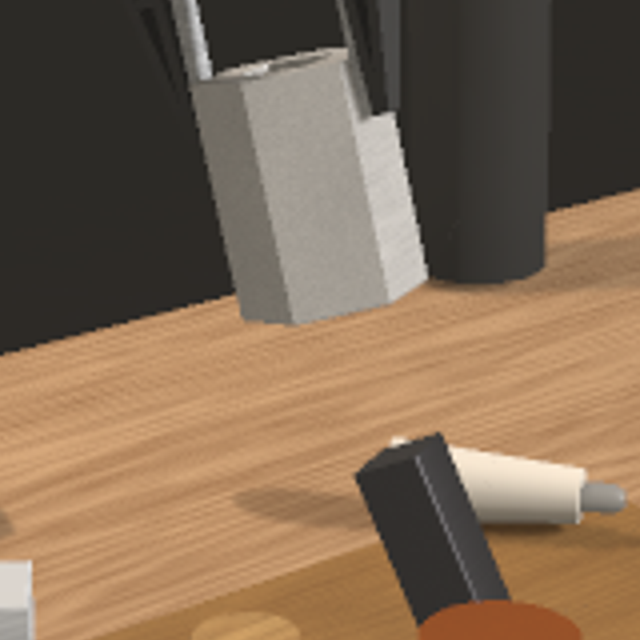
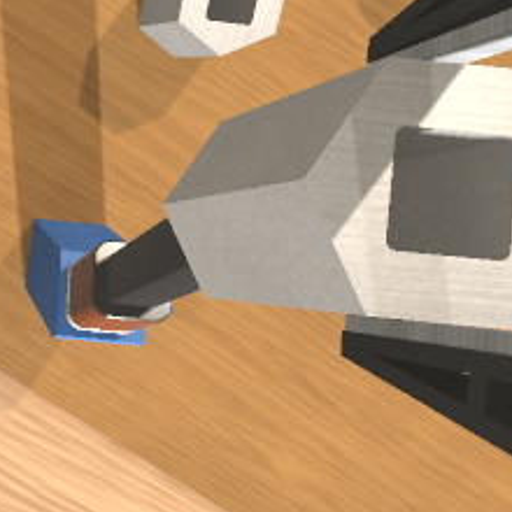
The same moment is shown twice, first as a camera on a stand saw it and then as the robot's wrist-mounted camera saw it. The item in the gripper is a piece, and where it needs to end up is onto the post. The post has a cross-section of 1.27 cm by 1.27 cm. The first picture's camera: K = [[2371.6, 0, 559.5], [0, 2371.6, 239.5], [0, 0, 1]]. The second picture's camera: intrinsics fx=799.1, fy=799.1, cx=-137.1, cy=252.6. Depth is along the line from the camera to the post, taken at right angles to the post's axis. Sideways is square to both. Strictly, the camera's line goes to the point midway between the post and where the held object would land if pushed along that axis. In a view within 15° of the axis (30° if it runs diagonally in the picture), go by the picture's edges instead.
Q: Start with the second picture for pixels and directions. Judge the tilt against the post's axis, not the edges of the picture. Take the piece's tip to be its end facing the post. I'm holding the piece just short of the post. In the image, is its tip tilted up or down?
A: Up
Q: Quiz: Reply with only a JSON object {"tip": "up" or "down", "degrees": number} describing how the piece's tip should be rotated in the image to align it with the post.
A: {"tip": "down", "degrees": 10}
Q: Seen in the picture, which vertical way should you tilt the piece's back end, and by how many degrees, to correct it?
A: Up, 10°
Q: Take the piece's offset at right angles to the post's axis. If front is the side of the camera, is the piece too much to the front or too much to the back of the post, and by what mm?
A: Too much to the front, 7.5 mm.
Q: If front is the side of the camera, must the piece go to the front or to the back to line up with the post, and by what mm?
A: To the back, 7.5 mm.
